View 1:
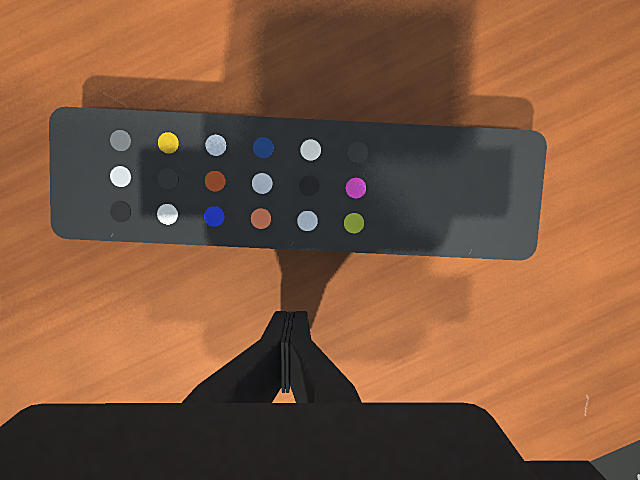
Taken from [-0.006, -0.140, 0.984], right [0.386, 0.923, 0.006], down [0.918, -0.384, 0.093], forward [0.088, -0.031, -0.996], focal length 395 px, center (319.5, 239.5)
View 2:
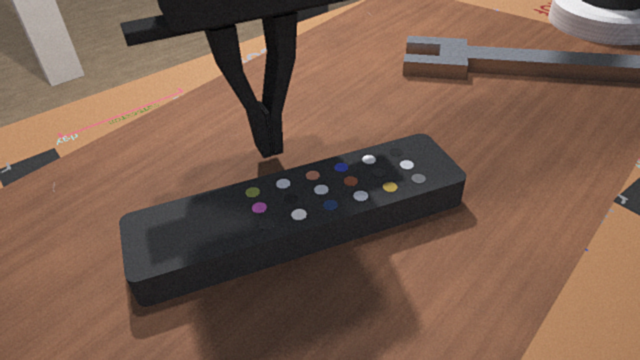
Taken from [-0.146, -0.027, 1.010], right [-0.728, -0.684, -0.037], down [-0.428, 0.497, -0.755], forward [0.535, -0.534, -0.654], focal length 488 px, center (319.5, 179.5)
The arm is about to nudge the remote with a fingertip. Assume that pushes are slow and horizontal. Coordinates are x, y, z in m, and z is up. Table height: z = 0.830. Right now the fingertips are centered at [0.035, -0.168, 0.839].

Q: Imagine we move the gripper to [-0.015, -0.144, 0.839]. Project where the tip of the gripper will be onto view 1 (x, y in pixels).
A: [298, 184]

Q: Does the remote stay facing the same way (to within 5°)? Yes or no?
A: Yes
